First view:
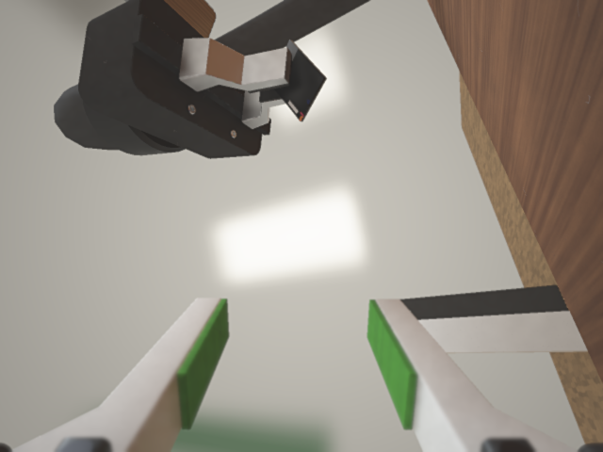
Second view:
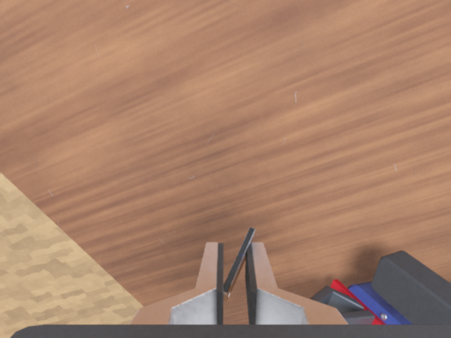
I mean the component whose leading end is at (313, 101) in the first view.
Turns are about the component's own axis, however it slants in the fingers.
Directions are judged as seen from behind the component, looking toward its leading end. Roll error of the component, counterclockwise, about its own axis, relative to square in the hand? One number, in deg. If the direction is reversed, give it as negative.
-25
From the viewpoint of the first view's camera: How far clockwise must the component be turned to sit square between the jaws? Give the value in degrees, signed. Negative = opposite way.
25
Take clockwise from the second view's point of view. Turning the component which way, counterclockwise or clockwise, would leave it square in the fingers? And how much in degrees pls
25 degrees counterclockwise
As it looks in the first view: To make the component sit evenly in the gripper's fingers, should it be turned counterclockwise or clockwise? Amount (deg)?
25 degrees clockwise
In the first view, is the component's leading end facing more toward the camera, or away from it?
toward
